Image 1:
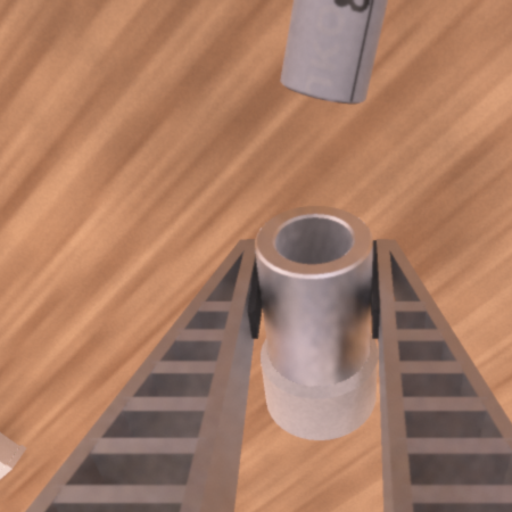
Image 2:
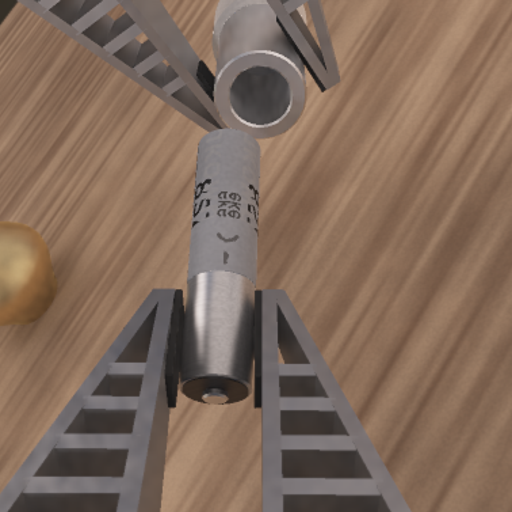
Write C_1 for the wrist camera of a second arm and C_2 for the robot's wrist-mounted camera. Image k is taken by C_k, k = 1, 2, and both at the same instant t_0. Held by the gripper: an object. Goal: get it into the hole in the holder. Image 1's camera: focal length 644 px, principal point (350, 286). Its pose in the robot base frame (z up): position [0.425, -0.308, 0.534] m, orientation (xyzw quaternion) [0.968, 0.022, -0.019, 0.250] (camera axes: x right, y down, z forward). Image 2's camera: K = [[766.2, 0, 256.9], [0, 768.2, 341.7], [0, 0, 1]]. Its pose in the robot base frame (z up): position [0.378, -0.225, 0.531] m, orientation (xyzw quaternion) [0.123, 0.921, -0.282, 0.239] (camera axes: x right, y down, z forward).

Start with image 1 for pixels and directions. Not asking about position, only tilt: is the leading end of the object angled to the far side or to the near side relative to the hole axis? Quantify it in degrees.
15 deg to the near side
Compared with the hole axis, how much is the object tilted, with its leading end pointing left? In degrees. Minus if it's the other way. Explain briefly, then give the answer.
Leading end at (322, 93)
10 mm back along its center line: (340, 4)
If it were straight, that would be at (320, 7)
The difference has a component of 20.4 px right
At about 8.89 px/mm, that's 20.4 / 8.89 = 2.3 mm
Its back end leans asin(2.3 / 10) = 13° that way, so its leading end points left
Final answer: 13
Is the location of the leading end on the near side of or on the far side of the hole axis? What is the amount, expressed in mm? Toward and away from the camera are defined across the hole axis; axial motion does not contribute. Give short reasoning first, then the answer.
Image 1: leading end at (322, 93), hole at (313, 238)
Image 2: leading end at (229, 148), hole at (260, 97)
Let g be the gap along the axis, d the offset away from image 1's camera, and s the offset to the right in image 1
s ≈ 2.0 mm
In image 1 it looks 17.4 mm out along the axis: 0.8 g + 0.61 d - 0.01 s = 17.4
In image 2 it looks -5.1 mm across the axis (right is positive): 0.61 d - 0.79 s = -5.1
Solving: g = 26.2 mm, d = -5.8 mm
Final answer: 5.8 mm to the near side
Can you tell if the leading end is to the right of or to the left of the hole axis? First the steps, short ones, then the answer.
Leading end at (322, 93), hole at (313, 238)
Gap along the axis ≈ 26.4 mm
Pushed straight in, it lands at (328, 261)
Its miss has a component of 13.2 px right
Scale that way ≈ 6.61 px/mm
Offset = 13.2 / 6.61 = 2.0 mm
Final answer: right
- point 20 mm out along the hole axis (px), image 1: (308, 119)
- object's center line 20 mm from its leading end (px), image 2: (223, 249)
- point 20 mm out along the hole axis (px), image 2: (260, 148)
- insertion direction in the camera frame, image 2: [0.00, -0.68, 0.73]
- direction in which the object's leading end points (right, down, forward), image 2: [0.03, -0.89, 0.45]
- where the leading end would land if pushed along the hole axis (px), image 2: (233, 80)
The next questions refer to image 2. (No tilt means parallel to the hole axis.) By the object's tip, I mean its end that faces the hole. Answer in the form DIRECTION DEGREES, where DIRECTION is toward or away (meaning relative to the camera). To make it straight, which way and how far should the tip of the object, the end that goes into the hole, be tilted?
away 20
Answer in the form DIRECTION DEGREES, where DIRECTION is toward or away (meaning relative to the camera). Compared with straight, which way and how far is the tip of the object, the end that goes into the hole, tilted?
toward 20
